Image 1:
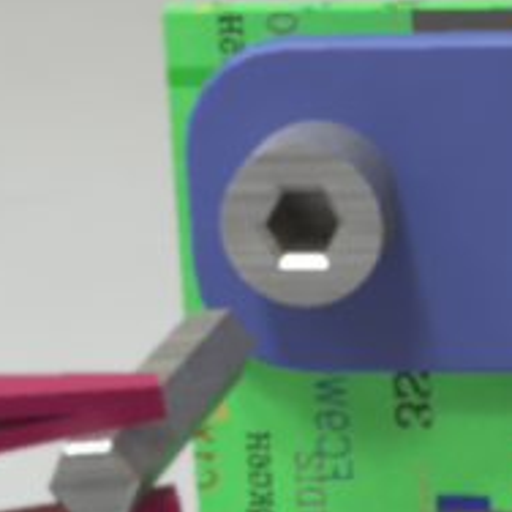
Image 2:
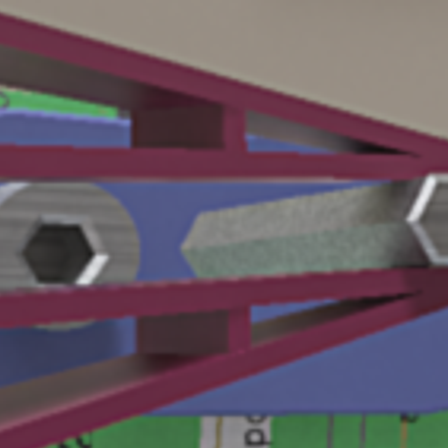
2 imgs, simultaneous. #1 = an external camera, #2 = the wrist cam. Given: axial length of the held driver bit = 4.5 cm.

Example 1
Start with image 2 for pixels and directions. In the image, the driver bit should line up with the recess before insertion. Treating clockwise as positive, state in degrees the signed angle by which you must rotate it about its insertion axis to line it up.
+5°

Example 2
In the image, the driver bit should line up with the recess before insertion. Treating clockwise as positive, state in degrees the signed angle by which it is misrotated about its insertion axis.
-5°

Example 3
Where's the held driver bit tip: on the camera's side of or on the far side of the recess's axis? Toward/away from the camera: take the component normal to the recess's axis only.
Far side

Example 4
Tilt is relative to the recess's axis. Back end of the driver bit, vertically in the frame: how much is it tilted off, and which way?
3°, up

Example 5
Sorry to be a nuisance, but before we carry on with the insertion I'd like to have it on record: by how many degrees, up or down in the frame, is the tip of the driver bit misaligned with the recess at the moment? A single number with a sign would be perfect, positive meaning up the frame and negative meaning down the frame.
-3°

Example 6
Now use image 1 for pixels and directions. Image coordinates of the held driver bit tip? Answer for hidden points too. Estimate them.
(216, 344)

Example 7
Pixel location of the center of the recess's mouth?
(300, 226)

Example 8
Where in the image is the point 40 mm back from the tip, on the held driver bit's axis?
(108, 467)

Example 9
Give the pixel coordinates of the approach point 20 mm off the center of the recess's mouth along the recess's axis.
(260, 280)

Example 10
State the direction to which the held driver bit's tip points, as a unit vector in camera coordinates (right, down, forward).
[0.18, -0.27, 0.95]

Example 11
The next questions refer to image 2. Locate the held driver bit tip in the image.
(219, 248)

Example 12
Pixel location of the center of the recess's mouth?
(61, 253)

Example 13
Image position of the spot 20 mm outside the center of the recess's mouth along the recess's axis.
(126, 253)

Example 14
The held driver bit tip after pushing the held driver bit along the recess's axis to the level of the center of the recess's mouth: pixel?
(68, 250)

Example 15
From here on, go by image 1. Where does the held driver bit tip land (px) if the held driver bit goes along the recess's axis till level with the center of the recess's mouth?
(306, 221)
